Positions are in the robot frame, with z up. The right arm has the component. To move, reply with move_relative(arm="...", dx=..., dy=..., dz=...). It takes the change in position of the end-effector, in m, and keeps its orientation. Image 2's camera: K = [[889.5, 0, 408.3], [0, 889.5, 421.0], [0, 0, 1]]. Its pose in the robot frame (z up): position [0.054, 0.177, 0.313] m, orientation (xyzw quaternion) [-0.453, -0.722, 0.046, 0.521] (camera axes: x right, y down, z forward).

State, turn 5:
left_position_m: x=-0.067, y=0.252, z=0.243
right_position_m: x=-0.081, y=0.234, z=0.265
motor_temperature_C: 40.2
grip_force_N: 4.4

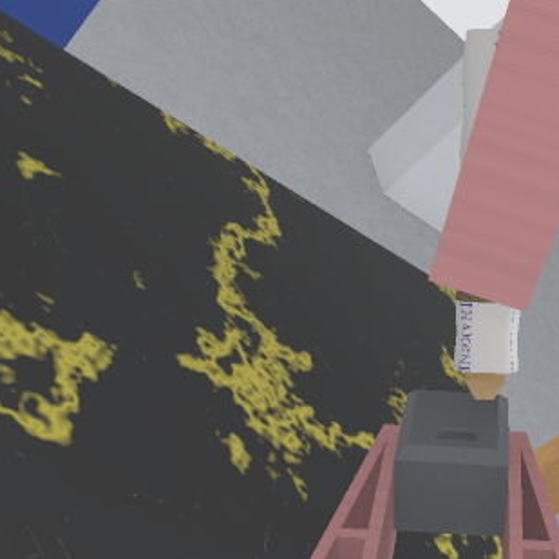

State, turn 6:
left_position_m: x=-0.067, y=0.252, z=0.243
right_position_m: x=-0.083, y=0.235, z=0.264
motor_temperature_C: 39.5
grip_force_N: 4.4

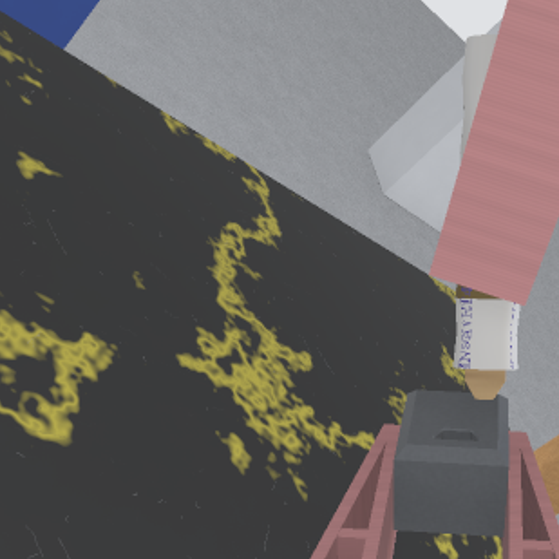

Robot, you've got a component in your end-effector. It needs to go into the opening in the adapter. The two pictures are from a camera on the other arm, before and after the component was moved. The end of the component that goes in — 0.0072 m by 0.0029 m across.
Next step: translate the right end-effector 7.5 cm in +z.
move_relative(arm="right", dx=0.000, dy=0.000, dz=0.075)
